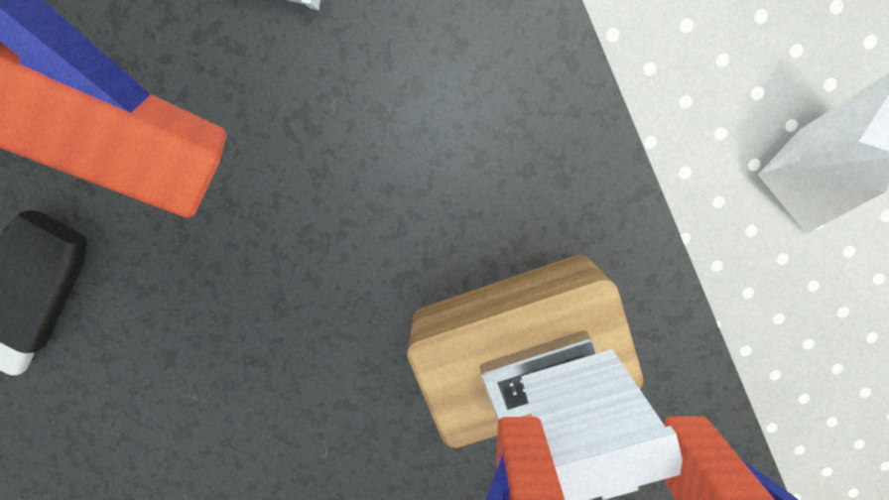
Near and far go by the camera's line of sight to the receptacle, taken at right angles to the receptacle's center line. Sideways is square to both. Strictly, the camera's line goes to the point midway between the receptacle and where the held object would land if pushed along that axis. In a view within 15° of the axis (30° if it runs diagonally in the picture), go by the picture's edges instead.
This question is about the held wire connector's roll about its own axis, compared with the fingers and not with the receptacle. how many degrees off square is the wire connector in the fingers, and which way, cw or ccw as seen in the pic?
19° ccw
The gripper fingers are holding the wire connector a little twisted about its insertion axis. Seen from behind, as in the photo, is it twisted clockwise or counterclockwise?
Counterclockwise
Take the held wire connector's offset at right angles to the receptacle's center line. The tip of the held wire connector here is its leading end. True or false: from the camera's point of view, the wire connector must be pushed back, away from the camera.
True
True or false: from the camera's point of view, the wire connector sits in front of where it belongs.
True
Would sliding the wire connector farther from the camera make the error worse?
No
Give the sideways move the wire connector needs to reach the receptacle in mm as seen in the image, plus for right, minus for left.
-5.9 mm
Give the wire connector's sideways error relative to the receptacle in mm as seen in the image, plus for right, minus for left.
+5.9 mm
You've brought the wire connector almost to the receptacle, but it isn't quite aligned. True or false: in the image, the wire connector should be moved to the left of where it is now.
True
